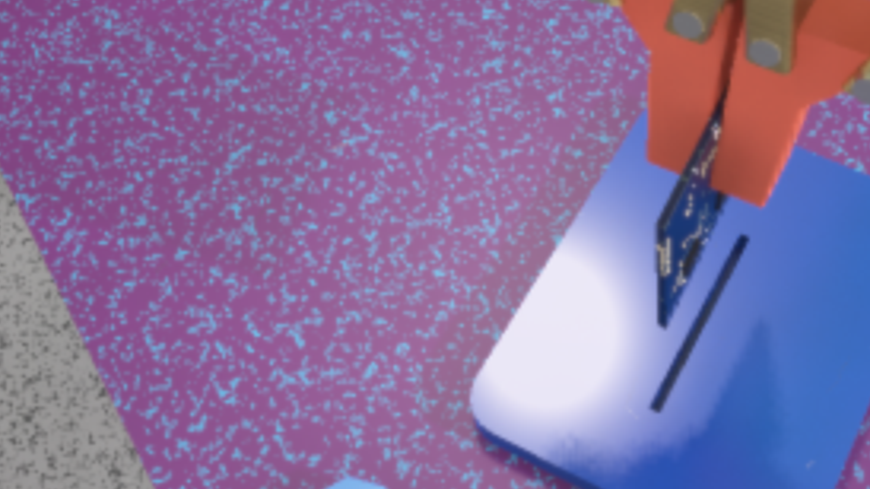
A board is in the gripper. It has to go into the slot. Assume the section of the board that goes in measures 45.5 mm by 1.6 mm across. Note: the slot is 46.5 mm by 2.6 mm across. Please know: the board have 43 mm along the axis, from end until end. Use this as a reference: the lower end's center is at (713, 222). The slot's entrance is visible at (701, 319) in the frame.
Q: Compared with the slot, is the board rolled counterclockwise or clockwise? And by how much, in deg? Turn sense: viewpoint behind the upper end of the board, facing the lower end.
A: counterclockwise, 1°

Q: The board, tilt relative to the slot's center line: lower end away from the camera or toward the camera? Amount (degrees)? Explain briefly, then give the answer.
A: Lower end at (713, 222)
30 mm back along its center line: (719, 144)
If it were straight, that would be at (726, 128)
The difference has a component of 16.1 px toward the camera
At about 4.97 px/mm, that's 16.1 / 4.97 = 3.2 mm
Its upper end leans asin(3.2 / 30) = 6° that way, so its lower end points away from the camera
So: away, 6°

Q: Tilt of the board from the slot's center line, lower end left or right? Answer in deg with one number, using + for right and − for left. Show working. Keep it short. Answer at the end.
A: Lower end at (713, 222)
30 mm back along its center line: (719, 144)
If it were straight, that would be at (726, 128)
The difference has a component of 5.1 px left
At about 6.14 px/mm, that's 5.1 / 6.14 = 0.8 mm
Its upper end leans asin(0.8 / 30) = 2° that way, so its lower end points right
So: 2

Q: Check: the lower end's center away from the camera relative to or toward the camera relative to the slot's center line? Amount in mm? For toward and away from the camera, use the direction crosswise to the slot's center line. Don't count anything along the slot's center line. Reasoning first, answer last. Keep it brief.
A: Lower end at (713, 222), slot at (701, 319)
Gap along the axis ≈ 39.7 mm
Pushed straight in, it lands at (700, 318)
Its miss has a component of 0.6 px away from the camera
Scale that way ≈ 4.21 px/mm
Offset = 0.6 / 4.21 = 0.1 mm
So: away, 0.1 mm
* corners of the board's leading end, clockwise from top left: (755, 125), (763, 128), (667, 328), (659, 324)
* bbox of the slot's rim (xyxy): [648, 233, 750, 413]
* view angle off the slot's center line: 27°
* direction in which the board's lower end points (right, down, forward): [0.05, 0.48, 0.88]
